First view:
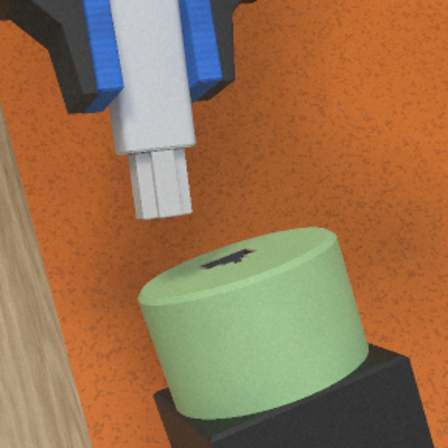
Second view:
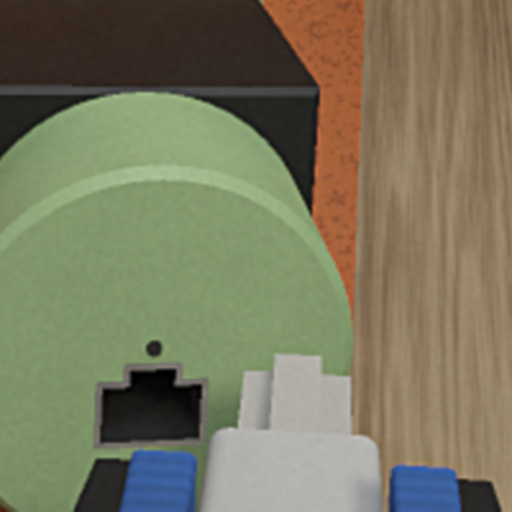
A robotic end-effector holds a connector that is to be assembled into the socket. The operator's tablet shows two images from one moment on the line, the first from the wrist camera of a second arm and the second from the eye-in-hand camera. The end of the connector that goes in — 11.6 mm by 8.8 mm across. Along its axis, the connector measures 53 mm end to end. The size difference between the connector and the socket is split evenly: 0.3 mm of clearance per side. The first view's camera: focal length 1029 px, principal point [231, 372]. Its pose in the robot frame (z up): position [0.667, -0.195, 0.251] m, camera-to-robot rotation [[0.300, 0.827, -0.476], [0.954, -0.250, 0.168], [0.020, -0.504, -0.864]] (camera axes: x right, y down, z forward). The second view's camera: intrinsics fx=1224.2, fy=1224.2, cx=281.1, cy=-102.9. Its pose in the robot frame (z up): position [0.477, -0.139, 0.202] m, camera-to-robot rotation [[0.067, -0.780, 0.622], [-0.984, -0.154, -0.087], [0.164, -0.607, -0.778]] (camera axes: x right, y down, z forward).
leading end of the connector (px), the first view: [164, 216]
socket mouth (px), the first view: [226, 258]
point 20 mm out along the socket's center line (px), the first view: [201, 182]
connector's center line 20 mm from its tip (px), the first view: [152, 128]
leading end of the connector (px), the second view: [296, 399]
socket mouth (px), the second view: [151, 413]
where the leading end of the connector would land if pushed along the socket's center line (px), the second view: [271, 326]
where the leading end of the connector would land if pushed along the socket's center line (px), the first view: [186, 283]

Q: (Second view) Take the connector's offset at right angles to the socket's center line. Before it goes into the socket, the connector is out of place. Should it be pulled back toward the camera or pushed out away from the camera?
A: Pushed out

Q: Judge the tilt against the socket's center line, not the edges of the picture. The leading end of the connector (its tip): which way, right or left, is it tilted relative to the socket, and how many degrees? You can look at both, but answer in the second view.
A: Right, 12°

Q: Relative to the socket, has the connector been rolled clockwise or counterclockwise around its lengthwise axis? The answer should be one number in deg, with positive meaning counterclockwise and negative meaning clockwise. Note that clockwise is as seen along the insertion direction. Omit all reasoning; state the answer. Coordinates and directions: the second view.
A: 1

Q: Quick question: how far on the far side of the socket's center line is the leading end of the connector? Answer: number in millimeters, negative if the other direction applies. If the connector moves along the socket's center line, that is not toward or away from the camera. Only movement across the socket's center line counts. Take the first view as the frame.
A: -14

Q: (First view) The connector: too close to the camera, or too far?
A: Too close
